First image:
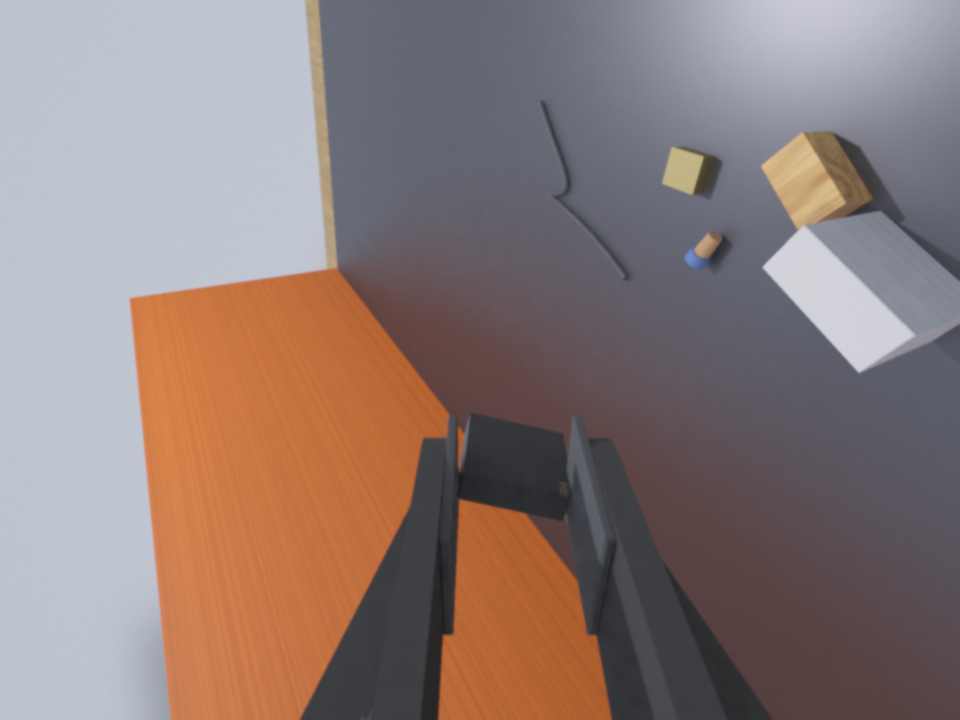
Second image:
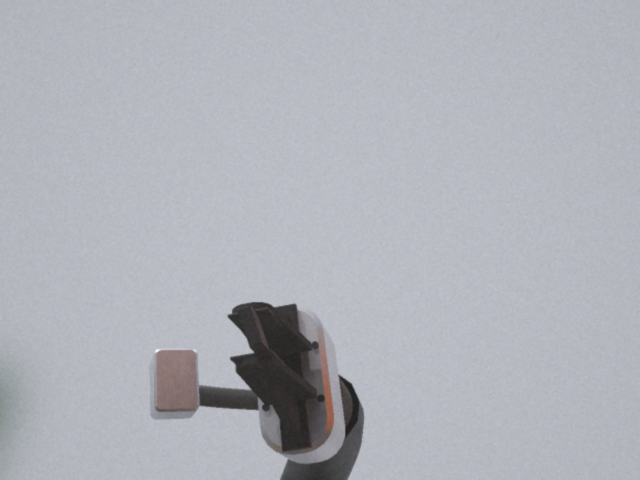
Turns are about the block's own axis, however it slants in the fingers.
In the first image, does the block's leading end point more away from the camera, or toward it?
away
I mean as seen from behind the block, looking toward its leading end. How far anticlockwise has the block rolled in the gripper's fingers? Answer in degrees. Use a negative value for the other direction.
-12.9
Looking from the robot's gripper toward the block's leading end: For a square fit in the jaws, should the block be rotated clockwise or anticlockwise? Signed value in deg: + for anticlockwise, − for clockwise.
12.9
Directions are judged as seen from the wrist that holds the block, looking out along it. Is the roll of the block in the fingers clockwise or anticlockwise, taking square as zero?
clockwise
